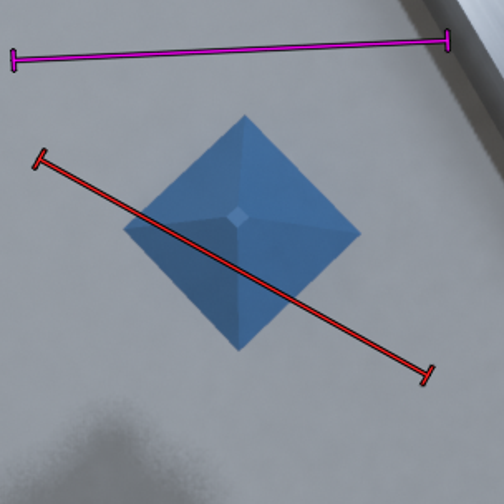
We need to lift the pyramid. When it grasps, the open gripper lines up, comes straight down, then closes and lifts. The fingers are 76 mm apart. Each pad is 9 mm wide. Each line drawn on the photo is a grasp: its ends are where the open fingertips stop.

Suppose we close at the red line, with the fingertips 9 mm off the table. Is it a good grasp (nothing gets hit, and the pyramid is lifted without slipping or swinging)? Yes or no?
No
